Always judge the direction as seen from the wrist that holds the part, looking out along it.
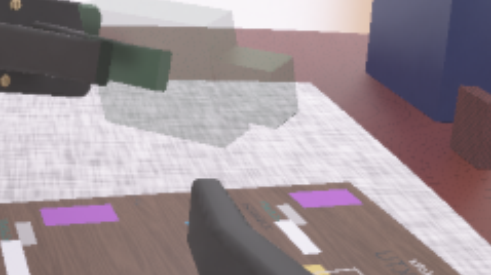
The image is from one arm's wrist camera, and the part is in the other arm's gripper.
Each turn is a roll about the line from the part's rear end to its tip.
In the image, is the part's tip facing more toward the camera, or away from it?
toward
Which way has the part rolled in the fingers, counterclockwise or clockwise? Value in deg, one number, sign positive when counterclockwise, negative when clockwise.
-29
